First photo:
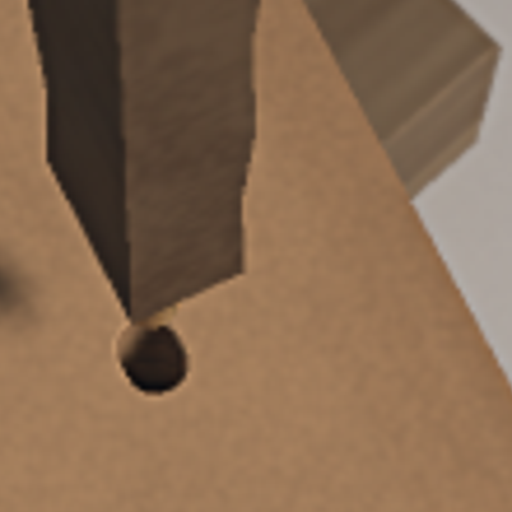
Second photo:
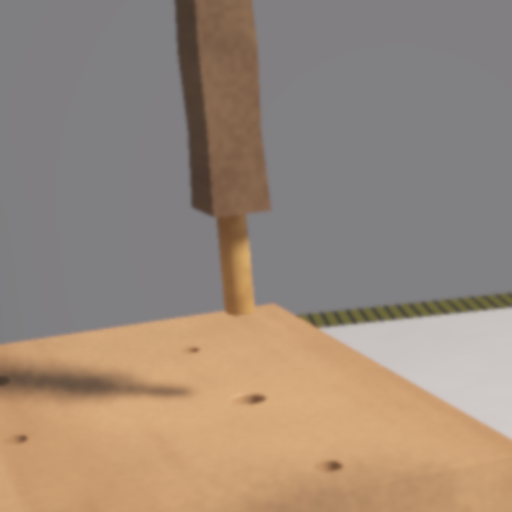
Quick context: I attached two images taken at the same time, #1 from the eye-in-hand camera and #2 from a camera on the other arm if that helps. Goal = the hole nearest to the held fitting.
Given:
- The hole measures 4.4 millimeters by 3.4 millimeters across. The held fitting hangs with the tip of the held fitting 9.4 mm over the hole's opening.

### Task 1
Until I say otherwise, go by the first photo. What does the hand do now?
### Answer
It's lined up and straight, so guide it straight in.
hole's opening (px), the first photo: (150, 355)
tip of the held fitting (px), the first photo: (147, 294)
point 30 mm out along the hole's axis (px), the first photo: (143, 134)
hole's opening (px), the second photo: (247, 398)
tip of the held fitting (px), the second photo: (239, 311)
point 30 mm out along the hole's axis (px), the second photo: (222, 117)
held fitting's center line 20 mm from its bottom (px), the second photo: (223, 122)
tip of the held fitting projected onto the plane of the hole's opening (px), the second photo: (247, 398)
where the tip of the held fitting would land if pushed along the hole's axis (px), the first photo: (149, 353)
